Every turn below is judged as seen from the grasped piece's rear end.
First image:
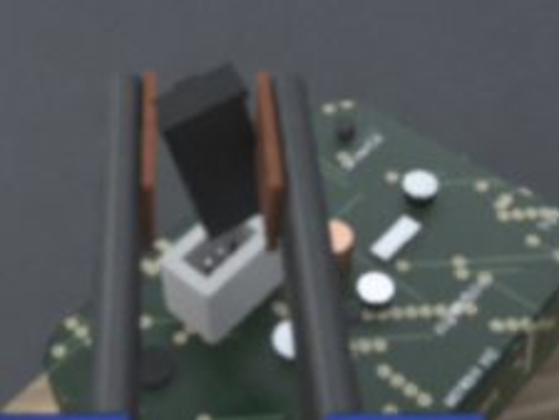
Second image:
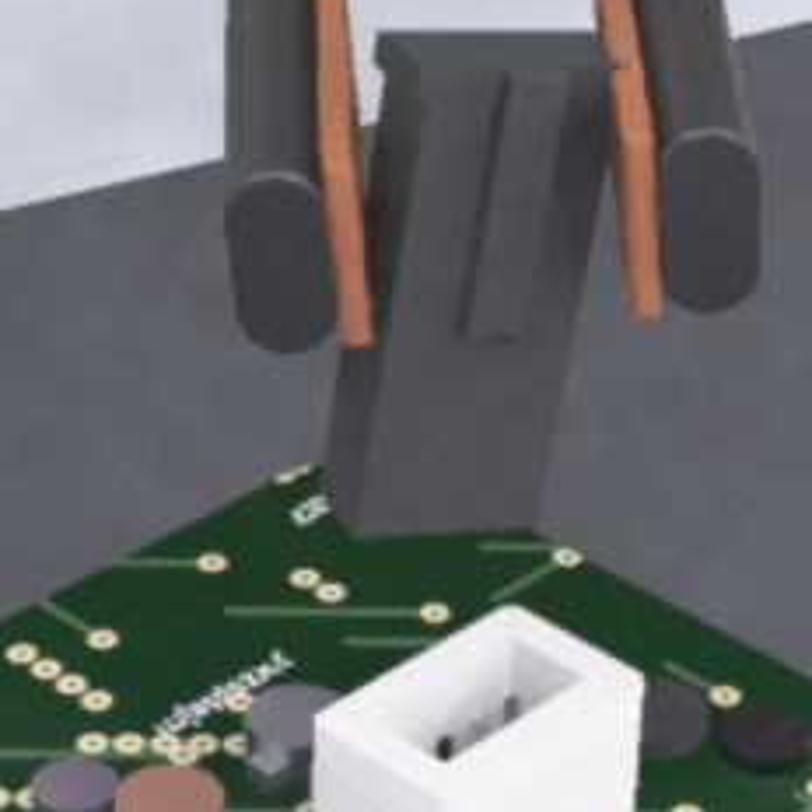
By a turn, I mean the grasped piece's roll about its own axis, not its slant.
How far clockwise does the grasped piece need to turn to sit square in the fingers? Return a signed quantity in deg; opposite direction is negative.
23
